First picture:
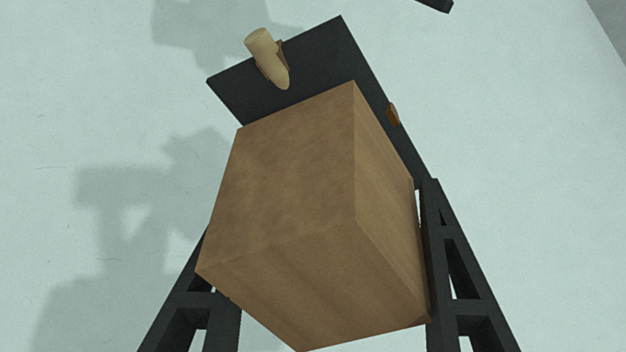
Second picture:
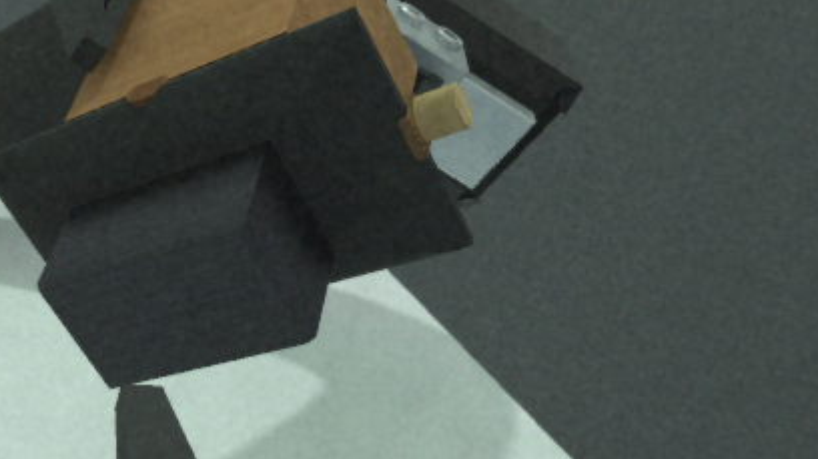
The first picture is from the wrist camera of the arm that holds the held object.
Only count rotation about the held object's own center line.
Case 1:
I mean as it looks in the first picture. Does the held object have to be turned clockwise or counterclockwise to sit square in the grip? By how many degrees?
clockwise, 29°
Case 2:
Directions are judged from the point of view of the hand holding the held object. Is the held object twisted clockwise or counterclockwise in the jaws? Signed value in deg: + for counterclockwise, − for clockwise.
+29
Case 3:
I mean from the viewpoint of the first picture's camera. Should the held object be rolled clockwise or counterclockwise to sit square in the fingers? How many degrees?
clockwise, 29°
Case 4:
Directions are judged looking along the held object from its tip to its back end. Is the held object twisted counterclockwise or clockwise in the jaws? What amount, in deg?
clockwise, 29°
